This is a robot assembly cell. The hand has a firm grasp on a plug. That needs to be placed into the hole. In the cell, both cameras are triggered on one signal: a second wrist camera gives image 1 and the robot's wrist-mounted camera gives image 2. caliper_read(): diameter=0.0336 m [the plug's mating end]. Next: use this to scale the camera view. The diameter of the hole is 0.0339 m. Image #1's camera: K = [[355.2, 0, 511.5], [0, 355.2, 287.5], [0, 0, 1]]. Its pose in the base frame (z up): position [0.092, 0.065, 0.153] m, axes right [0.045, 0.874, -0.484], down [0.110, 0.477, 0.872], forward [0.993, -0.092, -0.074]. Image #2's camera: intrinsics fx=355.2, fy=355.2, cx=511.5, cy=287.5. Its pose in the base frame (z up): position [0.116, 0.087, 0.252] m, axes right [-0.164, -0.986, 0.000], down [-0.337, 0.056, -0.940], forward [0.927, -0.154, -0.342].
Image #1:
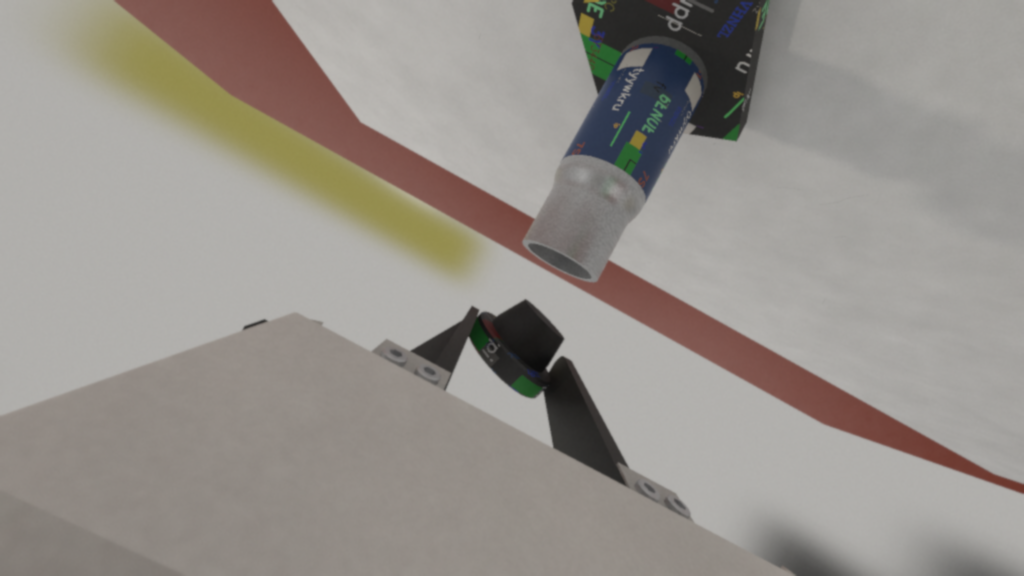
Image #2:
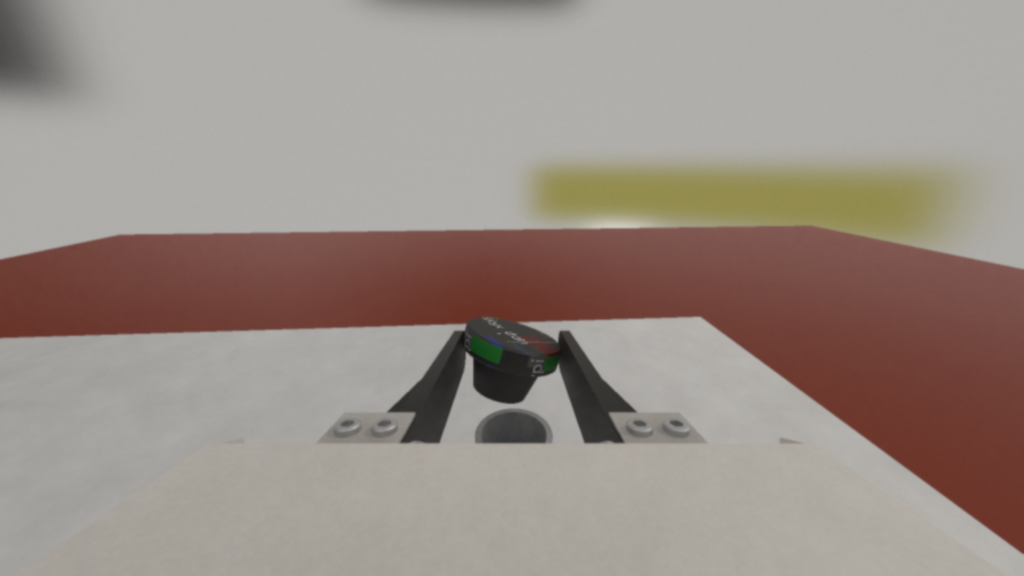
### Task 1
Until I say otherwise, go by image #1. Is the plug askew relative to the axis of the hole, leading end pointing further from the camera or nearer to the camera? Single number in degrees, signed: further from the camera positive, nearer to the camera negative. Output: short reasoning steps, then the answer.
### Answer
If it were straight, the plug would be seen about 88° from end-on
It's seen about 95° from end-on
Its tail end leans 95 - 88 = 7° further from the camera, so its leading end points nearer to the camera
So: -7
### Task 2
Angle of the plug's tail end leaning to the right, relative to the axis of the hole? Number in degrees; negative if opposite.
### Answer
-17
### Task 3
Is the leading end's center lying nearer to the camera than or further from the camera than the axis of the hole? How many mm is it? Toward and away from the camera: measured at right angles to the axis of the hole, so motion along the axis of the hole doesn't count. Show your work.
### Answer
Image #1: leading end at [544, 318], hole at [559, 261]
Image #2: leading end at [499, 389], hole at [513, 434]
Let g be the gap along the axis, d the offset away from image #1's camera, and s the offset to the right in image #1
s ≈ 7.0 mm
In image #1 it looks 26.9 mm out along the axis: 0.98 g + 0.2 d = 26.9
In image #2 it looks 20.1 mm out along the axis: 0.74 g + 0.66 d - 0.12 s = 20.1
Solving: g = 27.2 mm, d = 1.2 mm
So: Further, 1.2 mm
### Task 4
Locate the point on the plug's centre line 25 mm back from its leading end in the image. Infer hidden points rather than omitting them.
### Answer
[507, 355]
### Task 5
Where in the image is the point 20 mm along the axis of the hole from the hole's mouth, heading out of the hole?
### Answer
[539, 298]
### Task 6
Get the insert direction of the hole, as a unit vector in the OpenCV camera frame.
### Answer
[0.48, -0.87, 0.07]
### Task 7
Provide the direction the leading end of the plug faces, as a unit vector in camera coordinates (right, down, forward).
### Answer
[0.70, -0.70, -0.09]
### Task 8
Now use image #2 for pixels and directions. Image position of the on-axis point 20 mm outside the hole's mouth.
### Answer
[513, 401]
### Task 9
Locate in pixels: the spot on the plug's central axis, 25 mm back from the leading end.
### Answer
[512, 341]
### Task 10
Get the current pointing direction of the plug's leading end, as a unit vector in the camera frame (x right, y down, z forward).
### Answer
[-0.26, 0.95, 0.15]
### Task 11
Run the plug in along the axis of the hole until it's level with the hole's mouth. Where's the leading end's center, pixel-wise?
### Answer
[499, 433]
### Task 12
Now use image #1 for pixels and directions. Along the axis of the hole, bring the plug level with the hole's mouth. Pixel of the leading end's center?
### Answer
[571, 269]
